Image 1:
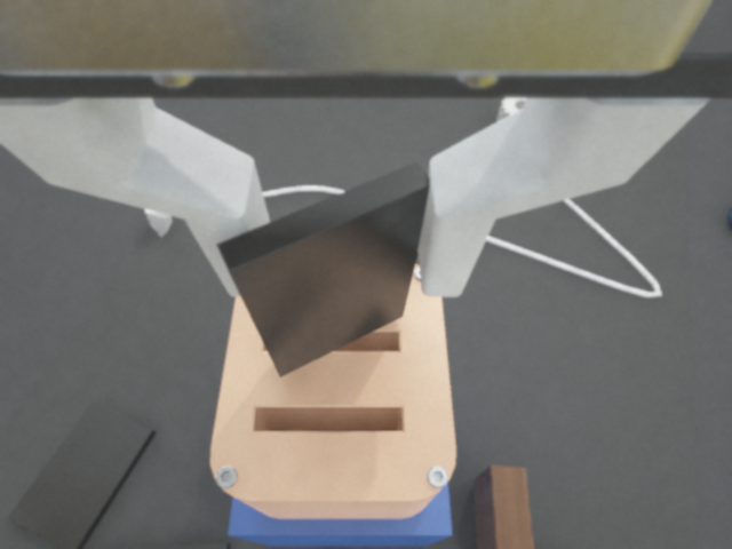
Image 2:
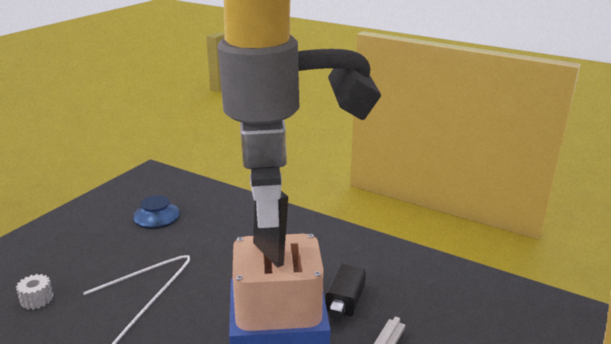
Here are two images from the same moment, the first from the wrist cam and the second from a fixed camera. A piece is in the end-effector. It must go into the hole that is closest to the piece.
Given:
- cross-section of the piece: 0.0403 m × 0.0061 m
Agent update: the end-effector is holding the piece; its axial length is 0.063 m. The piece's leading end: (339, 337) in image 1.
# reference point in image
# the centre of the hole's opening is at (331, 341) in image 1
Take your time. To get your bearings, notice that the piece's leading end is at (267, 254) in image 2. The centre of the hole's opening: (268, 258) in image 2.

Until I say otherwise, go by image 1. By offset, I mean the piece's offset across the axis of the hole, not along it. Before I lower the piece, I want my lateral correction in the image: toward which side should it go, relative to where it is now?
The left.

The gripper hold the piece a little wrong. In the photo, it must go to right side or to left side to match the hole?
Left side
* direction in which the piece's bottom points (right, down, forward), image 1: [-0.02, 0.47, 0.88]
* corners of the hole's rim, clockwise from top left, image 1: (264, 331), (398, 331), (399, 351), (262, 351)
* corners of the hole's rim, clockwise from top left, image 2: (263, 244), (271, 244), (273, 273), (264, 273)
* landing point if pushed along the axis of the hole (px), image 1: (339, 341)
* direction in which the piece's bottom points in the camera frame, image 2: [-0.07, 0.90, 0.43]
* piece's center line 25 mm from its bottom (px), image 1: (336, 302)

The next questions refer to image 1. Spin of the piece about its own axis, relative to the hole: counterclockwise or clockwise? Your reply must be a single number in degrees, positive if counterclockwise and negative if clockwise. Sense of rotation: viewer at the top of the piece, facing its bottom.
28.2

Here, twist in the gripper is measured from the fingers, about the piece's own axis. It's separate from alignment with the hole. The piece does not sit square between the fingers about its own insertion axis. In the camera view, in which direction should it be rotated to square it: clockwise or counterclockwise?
Clockwise

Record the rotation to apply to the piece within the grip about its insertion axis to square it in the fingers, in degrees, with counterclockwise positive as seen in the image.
-28.1°
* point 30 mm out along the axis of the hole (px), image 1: (324, 291)
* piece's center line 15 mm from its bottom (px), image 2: (268, 238)
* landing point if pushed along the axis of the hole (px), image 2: (268, 256)
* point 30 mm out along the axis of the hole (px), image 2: (267, 227)

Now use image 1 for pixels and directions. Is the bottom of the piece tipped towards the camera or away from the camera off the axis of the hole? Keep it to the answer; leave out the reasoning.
away

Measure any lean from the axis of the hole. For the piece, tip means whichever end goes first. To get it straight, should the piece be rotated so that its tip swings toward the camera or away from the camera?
Toward the camera
